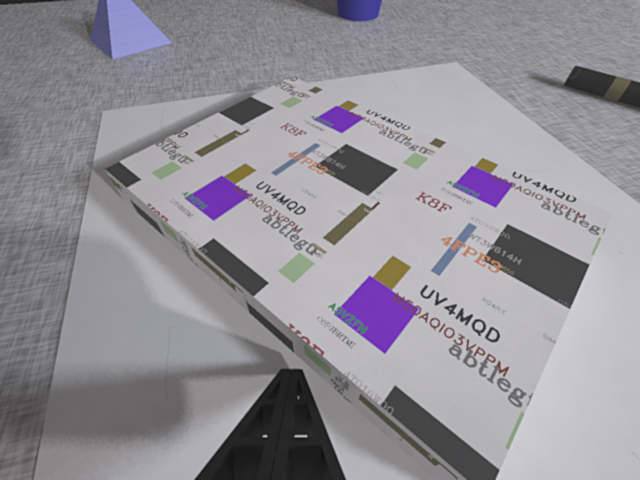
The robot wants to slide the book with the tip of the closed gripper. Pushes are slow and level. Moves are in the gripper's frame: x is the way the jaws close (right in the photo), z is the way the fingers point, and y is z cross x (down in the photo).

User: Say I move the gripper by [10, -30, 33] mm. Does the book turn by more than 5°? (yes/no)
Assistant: no

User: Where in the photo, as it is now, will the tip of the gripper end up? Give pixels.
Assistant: [318, 277]
